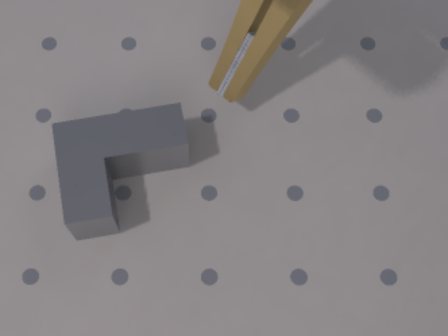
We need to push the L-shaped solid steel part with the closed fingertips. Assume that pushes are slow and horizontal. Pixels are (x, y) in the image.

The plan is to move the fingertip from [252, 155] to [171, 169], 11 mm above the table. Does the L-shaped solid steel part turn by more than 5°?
No
